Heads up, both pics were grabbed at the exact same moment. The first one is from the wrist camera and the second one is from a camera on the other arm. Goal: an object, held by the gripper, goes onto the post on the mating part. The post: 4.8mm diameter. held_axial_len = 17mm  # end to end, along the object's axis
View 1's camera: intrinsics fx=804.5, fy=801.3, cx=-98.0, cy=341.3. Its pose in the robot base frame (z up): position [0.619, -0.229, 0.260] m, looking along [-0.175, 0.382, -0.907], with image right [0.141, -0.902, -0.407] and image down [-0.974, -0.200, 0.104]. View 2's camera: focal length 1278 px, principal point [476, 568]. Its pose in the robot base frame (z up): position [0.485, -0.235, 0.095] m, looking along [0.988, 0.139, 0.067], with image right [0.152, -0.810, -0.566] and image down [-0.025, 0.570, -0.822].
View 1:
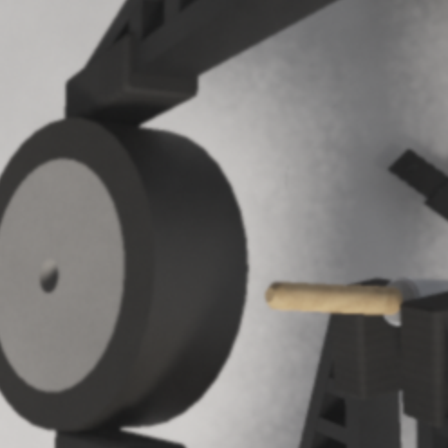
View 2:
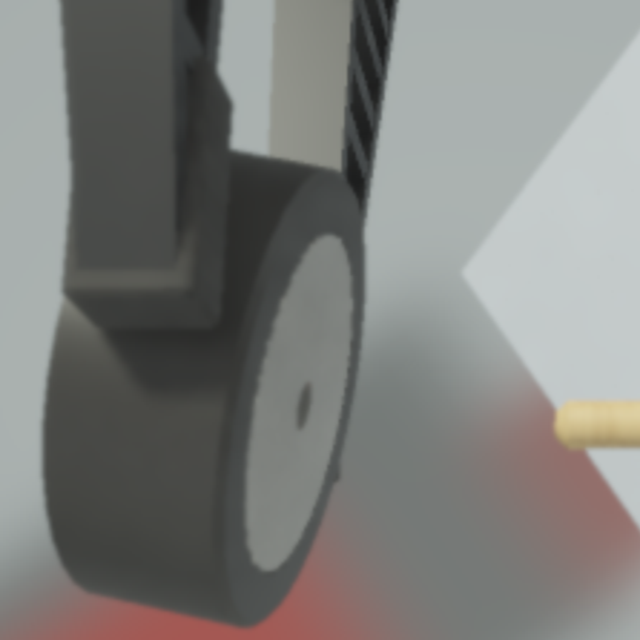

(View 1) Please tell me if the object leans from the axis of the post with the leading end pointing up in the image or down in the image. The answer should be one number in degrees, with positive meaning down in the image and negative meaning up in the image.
0
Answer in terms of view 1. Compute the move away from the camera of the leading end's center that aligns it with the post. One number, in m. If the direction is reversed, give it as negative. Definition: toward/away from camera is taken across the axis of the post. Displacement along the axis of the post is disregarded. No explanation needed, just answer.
0.0021
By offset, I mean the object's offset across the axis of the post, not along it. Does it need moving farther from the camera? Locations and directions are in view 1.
Yes.
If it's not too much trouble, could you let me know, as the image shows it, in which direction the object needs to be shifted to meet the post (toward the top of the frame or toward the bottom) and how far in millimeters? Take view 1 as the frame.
Toward the bottom of the frame, 1.4 mm
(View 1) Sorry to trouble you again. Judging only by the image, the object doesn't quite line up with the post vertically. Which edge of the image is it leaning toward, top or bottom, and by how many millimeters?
Top, 1.4 mm
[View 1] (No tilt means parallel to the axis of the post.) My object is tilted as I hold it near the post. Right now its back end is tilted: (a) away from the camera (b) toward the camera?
b
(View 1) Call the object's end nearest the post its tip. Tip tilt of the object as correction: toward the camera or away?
As correction, the tip should be tilted 12° toward the camera.
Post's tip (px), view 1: [269, 295]
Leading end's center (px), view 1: [136, 280]
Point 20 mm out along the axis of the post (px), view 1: [161, 290]
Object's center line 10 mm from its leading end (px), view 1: [84, 278]
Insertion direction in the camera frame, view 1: [0.98, 0.03, 0.20]
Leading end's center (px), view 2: [304, 406]
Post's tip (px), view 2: [556, 424]
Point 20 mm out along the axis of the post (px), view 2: [356, 423]
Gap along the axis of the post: 0.0257 m
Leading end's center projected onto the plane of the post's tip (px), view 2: [556, 407]
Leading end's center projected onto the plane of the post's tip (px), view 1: [278, 287]
